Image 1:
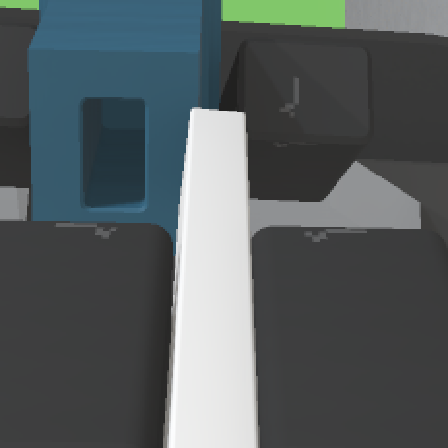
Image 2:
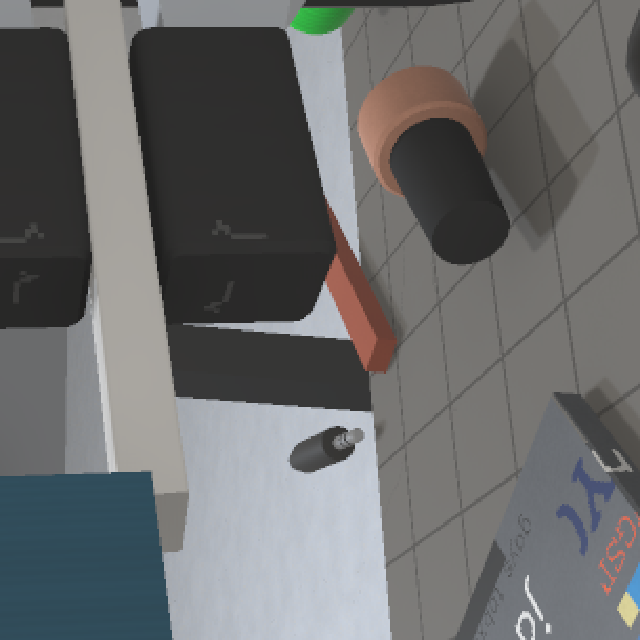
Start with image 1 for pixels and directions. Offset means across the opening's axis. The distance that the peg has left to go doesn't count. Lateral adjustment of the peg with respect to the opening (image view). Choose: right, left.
Left
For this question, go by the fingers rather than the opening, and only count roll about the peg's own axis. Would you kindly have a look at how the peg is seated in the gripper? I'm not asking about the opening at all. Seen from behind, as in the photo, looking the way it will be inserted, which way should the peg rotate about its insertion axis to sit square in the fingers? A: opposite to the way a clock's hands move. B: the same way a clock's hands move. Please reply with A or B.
A
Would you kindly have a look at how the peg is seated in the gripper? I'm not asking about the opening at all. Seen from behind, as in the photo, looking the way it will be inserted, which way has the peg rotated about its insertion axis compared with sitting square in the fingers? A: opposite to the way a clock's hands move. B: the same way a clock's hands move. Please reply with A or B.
B
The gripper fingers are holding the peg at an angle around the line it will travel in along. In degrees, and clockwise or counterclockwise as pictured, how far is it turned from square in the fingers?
5 degrees, clockwise
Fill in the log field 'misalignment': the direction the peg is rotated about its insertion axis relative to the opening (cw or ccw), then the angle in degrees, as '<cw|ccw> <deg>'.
cw 5
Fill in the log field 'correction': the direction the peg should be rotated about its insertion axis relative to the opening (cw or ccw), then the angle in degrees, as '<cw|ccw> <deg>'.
ccw 5
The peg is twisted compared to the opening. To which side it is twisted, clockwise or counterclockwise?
Clockwise
